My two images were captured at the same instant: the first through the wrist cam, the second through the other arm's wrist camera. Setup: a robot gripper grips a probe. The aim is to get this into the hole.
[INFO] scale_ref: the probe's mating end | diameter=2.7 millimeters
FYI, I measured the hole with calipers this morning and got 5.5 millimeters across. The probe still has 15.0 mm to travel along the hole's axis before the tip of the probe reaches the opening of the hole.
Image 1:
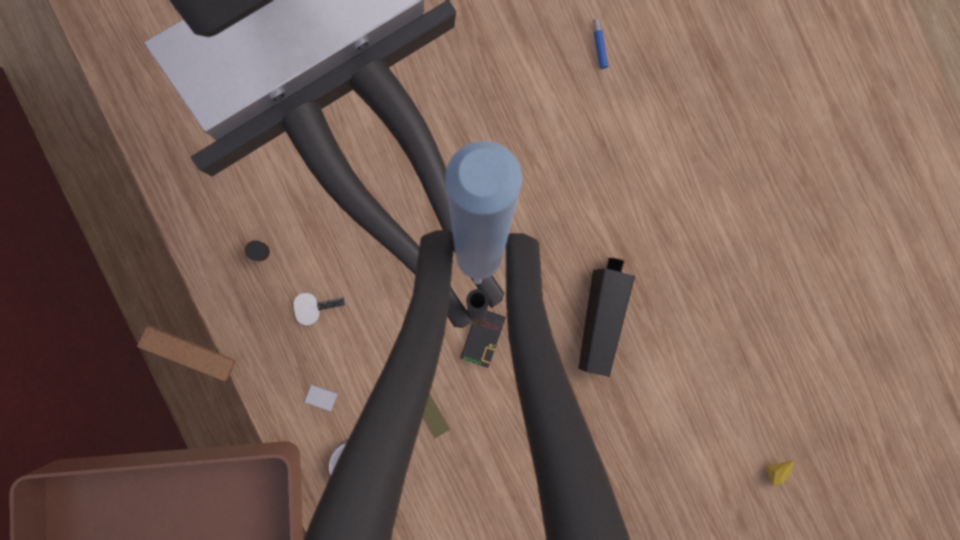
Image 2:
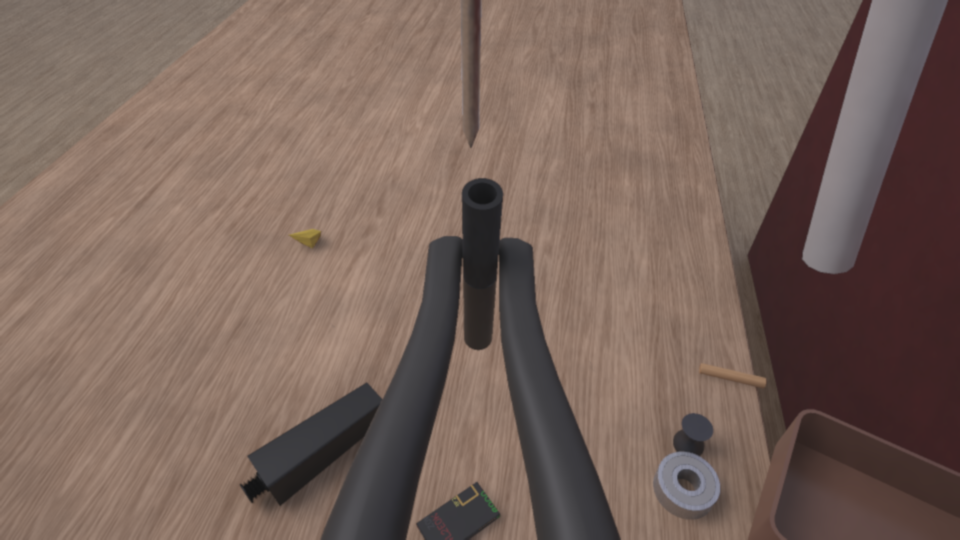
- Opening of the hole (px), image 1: [477, 300]
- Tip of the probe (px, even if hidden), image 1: [477, 282]
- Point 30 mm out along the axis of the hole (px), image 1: [478, 287]
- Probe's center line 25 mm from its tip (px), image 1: [478, 267]
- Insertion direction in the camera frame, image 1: [-0.01, 0.18, 0.98]
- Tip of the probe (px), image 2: [470, 147]
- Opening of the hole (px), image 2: [482, 193]
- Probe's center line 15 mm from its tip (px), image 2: [470, 68]
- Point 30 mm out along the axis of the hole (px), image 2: [486, 55]
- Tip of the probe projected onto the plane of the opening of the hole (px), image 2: [470, 206]
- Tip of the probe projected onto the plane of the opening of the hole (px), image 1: [477, 288]

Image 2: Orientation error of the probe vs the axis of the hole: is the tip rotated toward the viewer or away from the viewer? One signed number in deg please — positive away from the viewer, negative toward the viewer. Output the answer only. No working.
0

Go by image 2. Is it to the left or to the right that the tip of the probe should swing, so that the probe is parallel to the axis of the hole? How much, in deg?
0°

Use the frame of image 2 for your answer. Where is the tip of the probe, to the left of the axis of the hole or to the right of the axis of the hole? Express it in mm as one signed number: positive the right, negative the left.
-2

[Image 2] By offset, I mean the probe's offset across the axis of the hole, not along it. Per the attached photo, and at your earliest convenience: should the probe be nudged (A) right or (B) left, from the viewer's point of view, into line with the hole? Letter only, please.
A

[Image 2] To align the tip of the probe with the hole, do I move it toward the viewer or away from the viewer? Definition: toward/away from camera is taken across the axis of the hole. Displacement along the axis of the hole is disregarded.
Away

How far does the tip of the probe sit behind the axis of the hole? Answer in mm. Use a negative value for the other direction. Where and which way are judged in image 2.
-3
